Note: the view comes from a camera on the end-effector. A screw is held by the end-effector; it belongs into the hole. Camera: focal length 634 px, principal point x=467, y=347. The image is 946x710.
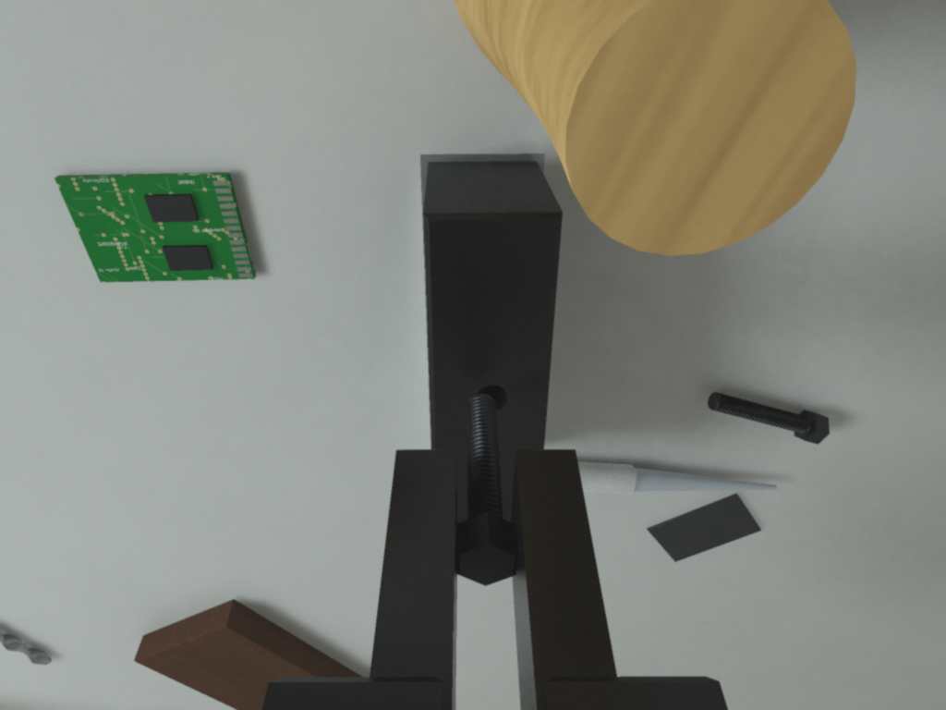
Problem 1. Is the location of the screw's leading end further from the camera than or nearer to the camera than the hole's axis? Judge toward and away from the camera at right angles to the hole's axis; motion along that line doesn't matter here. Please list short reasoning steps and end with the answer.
Tip at x=481, y=404, hole at x=492, y=398
Gap along the axis ≈ 6.7 mm
Pushed straight in, it lands at x=479, y=386
Its miss has a component of 13.2 px nearer to the camera
Scale that way ≈ 3.81 px/mm
Offset = 13.2 / 3.81 = 3.5 mm
Answer: Nearer

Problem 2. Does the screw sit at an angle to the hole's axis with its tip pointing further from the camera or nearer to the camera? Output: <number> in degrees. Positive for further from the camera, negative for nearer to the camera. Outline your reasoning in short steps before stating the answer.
If it were straight, the screw would be seen about 35° from end-on
It's seen about 36° from end-on
Its back end leans 36 - 35 = 1° further from the camera, so its tip points nearer to the camera
Answer: -1

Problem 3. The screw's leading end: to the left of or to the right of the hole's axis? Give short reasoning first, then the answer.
Tip at x=481, y=404, hole at x=492, y=398
Gap along the axis ≈ 6.7 mm
Pushed straight in, it lands at x=479, y=386
Its miss has a component of 10.9 px to the left
Scale that way ≈ 4.59 px/mm
Offset = 10.9 / 4.59 = 2.4 mm
Answer: Left

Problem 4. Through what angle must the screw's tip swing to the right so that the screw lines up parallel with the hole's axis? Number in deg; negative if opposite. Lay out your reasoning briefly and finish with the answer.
Tip at x=481, y=404
30 mm back along its center line: x=485, y=511
If it were straight, that would be at x=490, y=508
The difference has a component of 5.6 px to the left
At about 6.0 px/mm, that's 5.6 / 6.0 = 0.9 mm
Its back end leans asin(0.9 / 30) = 2° that way, so its tip points to the right
Answer: -2

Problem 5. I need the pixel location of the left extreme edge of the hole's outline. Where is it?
x=476, y=399

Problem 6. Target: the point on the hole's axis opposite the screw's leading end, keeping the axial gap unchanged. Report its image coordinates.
x=494, y=416
